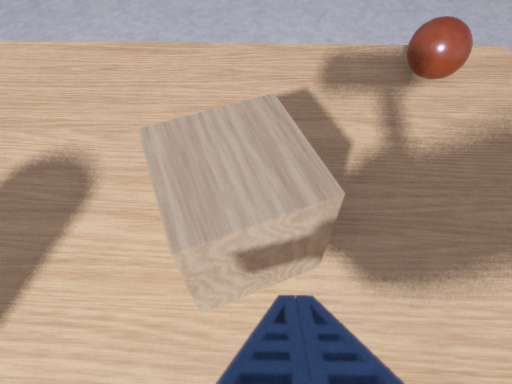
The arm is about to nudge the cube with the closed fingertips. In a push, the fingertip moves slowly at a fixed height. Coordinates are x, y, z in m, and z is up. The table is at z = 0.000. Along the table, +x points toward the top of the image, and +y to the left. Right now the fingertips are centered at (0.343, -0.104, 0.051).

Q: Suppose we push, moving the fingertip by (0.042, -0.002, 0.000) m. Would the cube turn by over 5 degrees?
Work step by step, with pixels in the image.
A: The push goes from (295, 307) to (293, 197).
In the image, it goes mostly up.
The center of mass is at (237, 204). Projected to the push's height, it's at (234, 175).
The push's line passes right of the center of mass.
Pushing up, right of the center of mass, turns it counterclockwise.
Answer: Yes

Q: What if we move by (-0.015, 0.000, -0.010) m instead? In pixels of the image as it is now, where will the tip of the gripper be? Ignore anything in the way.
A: (295, 369)

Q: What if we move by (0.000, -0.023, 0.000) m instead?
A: (369, 305)
